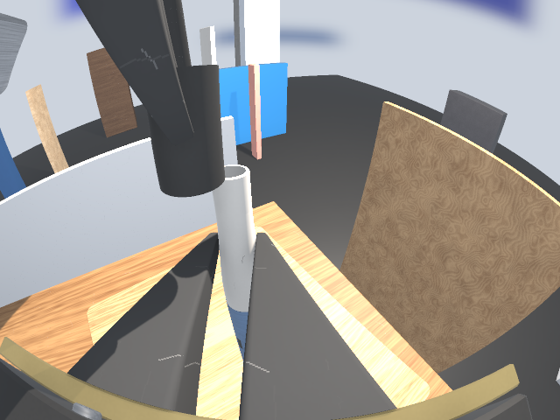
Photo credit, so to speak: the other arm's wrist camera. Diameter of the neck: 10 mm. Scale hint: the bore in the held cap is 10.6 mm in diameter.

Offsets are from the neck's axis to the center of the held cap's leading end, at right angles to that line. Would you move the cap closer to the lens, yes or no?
No

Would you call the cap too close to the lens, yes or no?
Yes

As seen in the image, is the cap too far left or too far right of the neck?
Too far left
